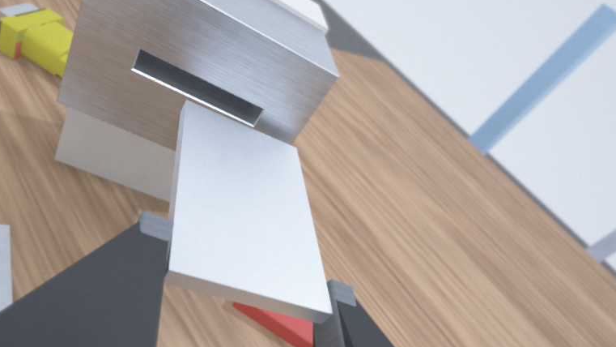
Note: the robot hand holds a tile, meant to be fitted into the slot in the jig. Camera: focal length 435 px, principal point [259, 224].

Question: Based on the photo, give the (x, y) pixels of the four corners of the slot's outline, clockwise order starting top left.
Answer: [139, 49], [263, 109], [253, 125], [132, 69]
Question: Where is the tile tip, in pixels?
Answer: [241, 130]
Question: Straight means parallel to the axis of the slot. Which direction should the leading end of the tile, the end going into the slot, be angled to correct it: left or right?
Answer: right
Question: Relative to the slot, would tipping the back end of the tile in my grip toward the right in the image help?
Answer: No
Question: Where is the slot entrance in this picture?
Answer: [200, 90]
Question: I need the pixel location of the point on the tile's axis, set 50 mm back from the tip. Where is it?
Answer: [247, 224]
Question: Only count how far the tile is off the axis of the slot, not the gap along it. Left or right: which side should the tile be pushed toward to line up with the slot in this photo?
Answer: left
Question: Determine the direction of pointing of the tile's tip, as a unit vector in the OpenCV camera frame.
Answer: [-0.07, -0.70, 0.71]
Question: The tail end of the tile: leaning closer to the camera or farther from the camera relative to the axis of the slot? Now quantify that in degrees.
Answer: Farther, 1°
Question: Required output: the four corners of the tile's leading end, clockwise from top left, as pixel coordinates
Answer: [186, 99], [296, 147], [289, 158], [180, 111]
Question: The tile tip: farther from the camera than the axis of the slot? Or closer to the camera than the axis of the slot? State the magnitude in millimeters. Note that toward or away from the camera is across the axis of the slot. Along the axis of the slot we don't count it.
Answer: Farther, 11.0 mm
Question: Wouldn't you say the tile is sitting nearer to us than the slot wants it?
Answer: No
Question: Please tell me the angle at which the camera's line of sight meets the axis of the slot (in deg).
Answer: 27°
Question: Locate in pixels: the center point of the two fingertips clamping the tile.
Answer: [248, 263]
